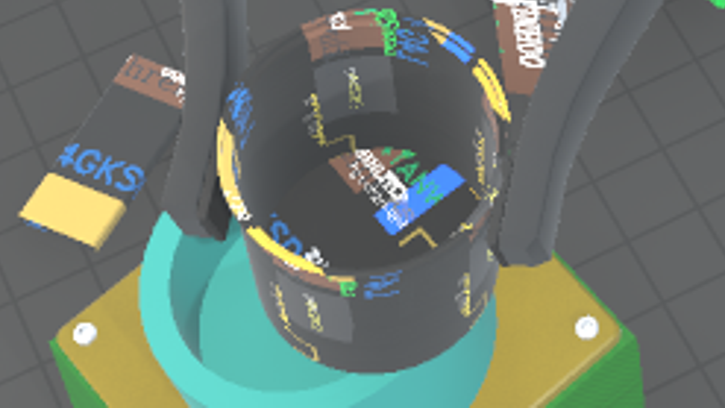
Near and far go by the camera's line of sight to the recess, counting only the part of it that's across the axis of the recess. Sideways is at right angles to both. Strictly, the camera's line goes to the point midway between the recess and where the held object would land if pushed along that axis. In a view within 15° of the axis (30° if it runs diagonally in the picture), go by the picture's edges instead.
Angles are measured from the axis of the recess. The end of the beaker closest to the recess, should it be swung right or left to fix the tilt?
It should be swung right.
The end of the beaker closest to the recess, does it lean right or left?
It leans left.
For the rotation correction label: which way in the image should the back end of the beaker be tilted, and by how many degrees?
Left, 8°
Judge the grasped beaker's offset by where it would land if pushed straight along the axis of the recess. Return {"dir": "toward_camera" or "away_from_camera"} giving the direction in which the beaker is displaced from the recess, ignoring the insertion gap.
{"dir": "toward_camera"}
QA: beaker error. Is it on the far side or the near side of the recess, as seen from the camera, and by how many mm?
Near side, 11.4 mm
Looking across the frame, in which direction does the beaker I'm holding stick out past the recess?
To the right.
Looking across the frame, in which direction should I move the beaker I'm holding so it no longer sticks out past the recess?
To the left.
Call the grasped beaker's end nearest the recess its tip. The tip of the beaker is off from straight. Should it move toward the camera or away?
toward
